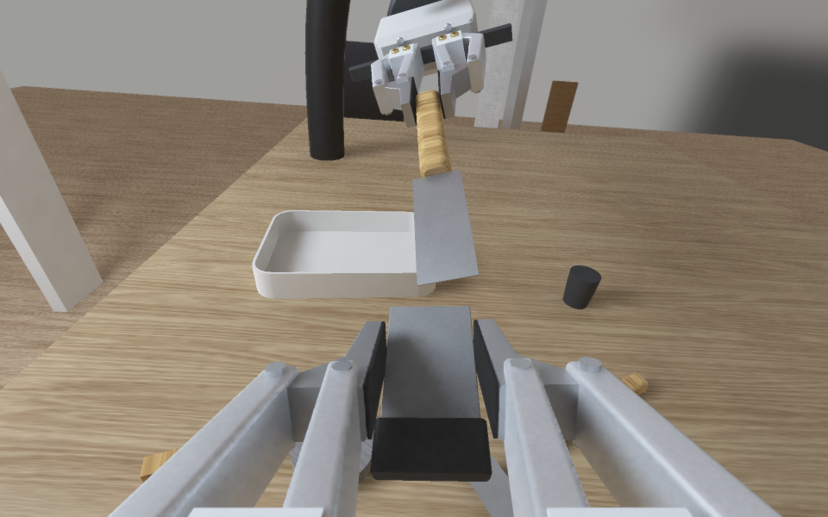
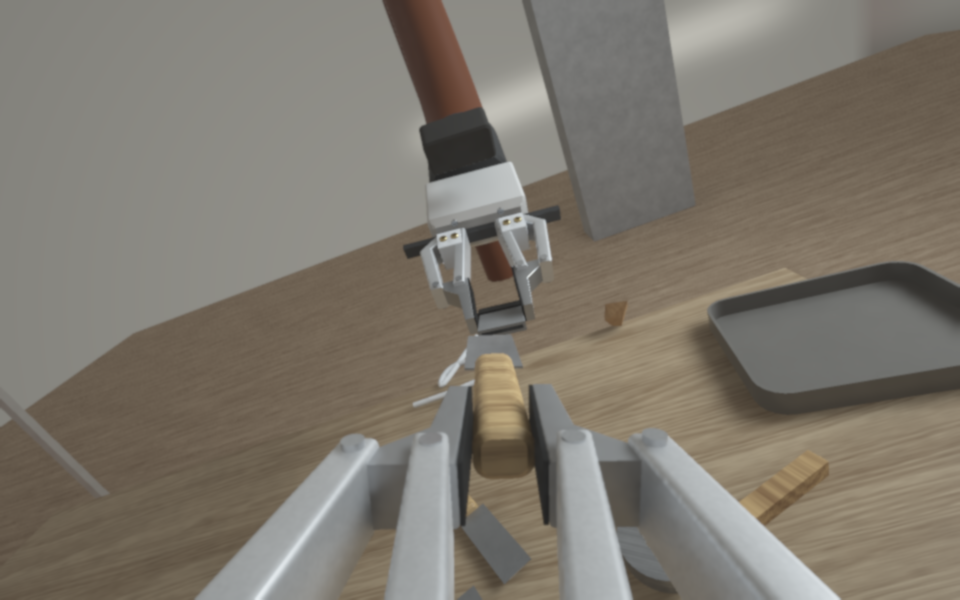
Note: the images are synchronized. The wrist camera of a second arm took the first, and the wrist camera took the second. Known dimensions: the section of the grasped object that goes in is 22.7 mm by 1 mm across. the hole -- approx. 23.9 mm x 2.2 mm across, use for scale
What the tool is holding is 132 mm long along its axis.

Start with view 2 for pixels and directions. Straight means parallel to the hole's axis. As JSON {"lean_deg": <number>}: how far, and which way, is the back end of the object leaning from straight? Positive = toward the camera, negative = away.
{"lean_deg": 4}

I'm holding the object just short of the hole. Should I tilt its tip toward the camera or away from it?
Toward the camera.

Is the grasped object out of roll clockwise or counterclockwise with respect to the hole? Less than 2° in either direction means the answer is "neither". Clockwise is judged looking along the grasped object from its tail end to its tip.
clockwise

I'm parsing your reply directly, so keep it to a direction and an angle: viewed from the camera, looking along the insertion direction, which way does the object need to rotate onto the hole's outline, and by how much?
counterclockwise 11°

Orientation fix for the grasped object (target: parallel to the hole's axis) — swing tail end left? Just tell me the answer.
yes

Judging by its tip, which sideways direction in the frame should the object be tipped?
Right
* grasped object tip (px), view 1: (447, 280)
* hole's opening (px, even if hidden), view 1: (430, 311)
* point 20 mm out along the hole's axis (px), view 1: (429, 268)
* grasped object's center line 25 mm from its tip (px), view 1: (442, 230)
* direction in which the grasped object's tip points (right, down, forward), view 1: [0.03, 0.77, -0.64]
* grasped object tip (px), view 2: (489, 335)
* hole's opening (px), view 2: (502, 330)
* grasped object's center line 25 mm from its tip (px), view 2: (491, 346)
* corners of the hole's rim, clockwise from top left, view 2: (480, 333), (522, 324), (523, 327), (481, 337)
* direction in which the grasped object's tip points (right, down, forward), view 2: [0.00, -0.13, 0.99]
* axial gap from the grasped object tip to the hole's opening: 12.0 mm
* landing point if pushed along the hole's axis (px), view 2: (490, 329)
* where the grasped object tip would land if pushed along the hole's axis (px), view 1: (449, 307)
